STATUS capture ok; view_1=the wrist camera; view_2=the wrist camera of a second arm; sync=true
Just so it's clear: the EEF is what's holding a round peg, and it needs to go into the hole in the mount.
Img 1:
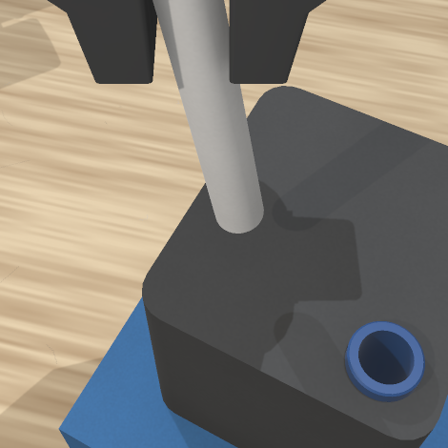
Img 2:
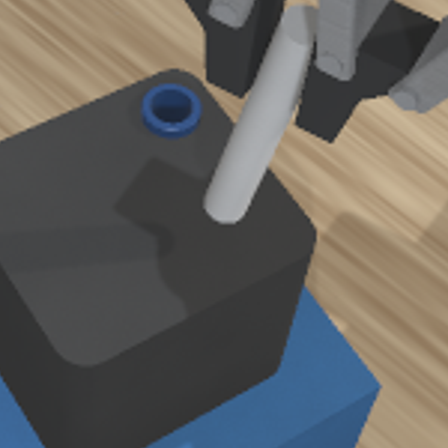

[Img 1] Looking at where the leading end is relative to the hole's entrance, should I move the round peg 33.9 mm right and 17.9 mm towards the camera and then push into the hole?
No. Swing the round peg's rear end 8° right, pivoting on its leading end. Then make that move, and guide it straight in.
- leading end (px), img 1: (239, 211)
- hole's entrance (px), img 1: (386, 356)
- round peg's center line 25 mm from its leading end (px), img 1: (222, 138)
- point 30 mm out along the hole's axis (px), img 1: (417, 289)
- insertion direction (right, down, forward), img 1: [0.00, 0.60, 0.80]
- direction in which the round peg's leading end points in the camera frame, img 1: [0.14, 0.60, 0.79]
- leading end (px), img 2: (225, 204)
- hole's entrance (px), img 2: (171, 106)
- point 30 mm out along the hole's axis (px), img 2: (180, 25)
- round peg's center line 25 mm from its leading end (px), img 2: (251, 146)
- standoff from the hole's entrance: 11.2 mm
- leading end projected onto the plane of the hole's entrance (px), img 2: (220, 231)
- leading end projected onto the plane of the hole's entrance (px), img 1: (238, 239)

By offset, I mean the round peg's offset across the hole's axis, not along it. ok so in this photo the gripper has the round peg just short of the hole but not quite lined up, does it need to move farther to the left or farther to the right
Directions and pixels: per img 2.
farther to the left

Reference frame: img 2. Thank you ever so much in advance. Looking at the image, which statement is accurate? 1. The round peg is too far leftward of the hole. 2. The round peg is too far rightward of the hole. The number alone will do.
2
